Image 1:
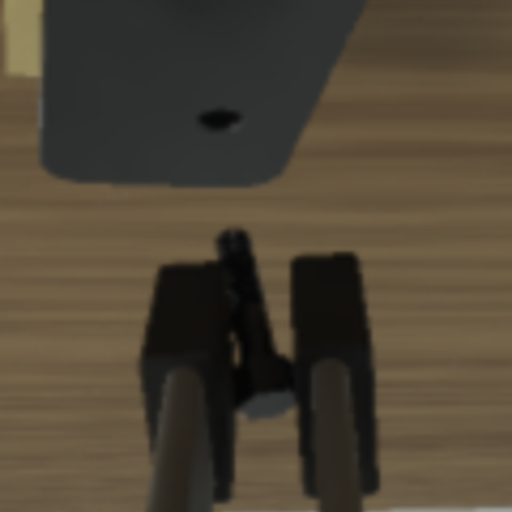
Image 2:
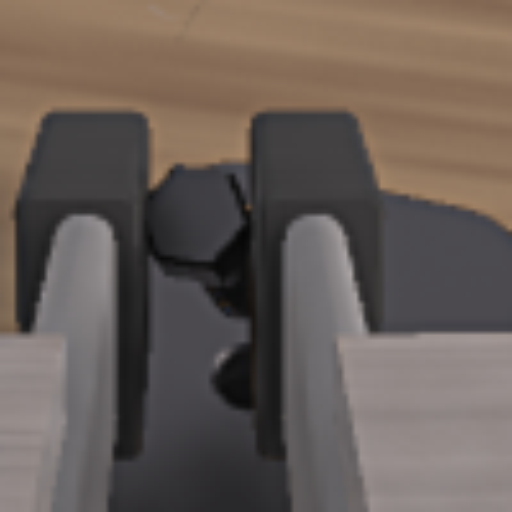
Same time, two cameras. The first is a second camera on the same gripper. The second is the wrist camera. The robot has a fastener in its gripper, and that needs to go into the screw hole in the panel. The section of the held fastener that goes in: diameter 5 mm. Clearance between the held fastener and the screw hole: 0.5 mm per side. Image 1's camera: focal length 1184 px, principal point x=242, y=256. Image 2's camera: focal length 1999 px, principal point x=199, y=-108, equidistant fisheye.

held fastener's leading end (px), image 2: x=241, y=293
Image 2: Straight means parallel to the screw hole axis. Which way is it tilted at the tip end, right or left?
right
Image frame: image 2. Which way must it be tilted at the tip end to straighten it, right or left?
left
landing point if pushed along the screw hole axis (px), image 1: x=227, y=123
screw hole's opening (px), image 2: x=247, y=377
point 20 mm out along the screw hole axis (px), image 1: x=224, y=257
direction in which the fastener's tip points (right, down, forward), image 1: [-0.19, -0.83, 0.53]
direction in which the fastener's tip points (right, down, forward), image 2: [0.16, 0.42, 0.89]
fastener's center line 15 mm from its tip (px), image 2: x=214, y=249
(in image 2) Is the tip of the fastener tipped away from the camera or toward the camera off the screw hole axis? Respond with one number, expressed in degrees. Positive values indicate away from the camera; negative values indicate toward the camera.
12
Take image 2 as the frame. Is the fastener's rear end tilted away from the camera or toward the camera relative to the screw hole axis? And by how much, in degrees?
12° toward
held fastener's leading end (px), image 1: x=231, y=237
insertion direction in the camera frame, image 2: [0.00, 0.60, 0.80]
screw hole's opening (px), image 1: x=220, y=121
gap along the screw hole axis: 17.0 mm
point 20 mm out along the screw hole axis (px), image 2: x=253, y=286
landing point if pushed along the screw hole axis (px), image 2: x=237, y=369
